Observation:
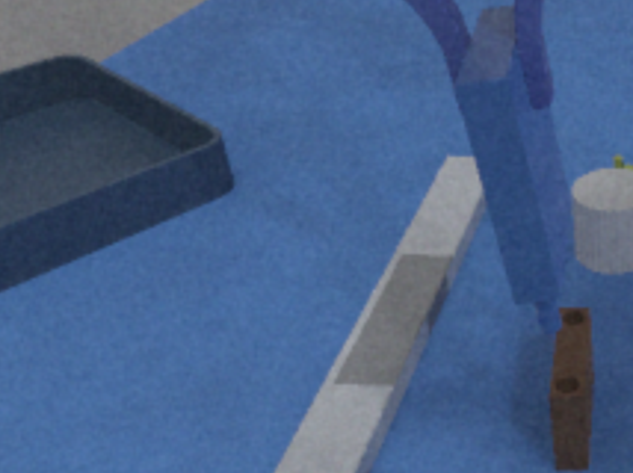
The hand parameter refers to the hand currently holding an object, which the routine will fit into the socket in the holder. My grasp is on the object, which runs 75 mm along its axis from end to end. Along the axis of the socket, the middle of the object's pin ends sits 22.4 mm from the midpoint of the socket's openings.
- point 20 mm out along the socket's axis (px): [566, 294]
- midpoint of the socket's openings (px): [570, 349]

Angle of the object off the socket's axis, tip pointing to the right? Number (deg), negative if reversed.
7

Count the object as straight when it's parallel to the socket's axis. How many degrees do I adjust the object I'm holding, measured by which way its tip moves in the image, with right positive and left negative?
-7°
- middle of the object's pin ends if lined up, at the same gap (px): [566, 287]
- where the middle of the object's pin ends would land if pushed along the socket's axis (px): [560, 356]
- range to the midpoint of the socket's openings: 28.4 cm
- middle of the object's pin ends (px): [555, 293]

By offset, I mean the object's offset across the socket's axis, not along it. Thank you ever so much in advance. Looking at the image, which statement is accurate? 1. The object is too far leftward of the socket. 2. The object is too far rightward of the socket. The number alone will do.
1

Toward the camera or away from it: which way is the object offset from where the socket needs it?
Toward

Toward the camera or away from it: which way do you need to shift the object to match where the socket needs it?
Away

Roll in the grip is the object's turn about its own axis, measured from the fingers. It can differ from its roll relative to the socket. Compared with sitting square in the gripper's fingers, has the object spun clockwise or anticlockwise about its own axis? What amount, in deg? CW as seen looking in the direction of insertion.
0°
